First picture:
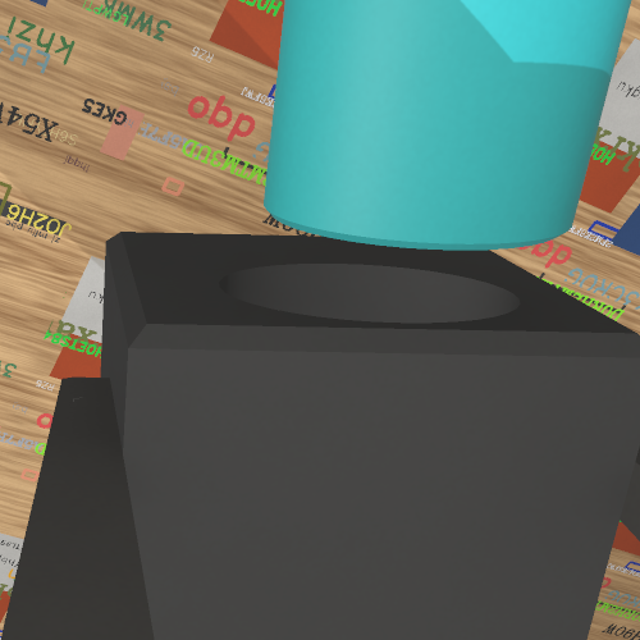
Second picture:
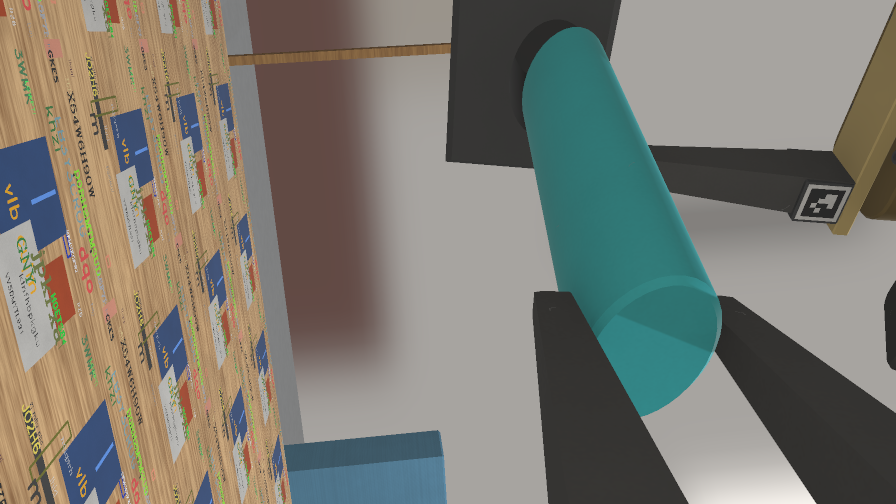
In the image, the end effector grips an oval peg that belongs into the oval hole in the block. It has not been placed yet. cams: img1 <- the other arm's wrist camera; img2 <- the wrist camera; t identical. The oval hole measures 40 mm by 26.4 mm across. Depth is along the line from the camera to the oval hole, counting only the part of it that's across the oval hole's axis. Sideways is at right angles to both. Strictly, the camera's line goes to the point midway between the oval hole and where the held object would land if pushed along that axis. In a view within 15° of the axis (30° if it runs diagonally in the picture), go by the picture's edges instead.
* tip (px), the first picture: (411, 220)
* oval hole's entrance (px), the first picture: (366, 290)
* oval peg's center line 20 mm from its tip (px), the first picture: (441, 59)
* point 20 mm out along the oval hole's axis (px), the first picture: (388, 140)
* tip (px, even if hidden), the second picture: (562, 86)
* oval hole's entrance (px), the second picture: (550, 81)
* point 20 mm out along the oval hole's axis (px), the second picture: (552, 109)
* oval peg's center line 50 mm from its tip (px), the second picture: (590, 175)
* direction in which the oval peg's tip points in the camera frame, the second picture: [-0.01, -0.63, 0.77]
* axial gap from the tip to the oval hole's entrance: 10 mm
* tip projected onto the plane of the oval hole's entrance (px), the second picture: (561, 72)
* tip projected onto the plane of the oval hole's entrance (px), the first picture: (399, 297)

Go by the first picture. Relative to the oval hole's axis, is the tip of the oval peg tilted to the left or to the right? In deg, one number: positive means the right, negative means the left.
-1

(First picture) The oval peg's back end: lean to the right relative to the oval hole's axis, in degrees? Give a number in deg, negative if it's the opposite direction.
1

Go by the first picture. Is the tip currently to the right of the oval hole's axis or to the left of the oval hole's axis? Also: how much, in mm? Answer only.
right, 4 mm

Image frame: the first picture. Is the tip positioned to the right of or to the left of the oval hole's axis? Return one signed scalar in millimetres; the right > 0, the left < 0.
4

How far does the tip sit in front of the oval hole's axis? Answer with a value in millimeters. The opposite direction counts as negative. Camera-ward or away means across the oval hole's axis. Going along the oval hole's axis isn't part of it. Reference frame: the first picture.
1

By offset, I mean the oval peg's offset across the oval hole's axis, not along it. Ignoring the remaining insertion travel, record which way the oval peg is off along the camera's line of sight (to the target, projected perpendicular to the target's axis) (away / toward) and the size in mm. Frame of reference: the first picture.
Toward, 1 mm

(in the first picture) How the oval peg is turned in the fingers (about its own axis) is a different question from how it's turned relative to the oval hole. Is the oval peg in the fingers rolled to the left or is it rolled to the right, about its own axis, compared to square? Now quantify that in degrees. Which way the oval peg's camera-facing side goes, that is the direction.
left, 6°

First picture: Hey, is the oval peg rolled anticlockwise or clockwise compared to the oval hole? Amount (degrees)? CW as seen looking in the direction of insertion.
clockwise, 6°

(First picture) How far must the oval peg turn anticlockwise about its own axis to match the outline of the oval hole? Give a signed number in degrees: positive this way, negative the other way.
6

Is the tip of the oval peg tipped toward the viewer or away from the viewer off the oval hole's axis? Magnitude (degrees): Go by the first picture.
away, 5°

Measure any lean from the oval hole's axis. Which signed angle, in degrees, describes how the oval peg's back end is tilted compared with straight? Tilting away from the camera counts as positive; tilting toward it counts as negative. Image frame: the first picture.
-5°

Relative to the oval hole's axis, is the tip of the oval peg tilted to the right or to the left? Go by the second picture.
left

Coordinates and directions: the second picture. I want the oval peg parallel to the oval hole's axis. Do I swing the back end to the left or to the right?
left

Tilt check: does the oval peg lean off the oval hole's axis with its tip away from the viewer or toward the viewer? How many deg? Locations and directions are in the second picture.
toward, 2°

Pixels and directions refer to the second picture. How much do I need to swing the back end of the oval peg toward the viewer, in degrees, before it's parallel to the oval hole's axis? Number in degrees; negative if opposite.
2

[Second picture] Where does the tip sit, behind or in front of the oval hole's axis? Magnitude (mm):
in front, 3 mm
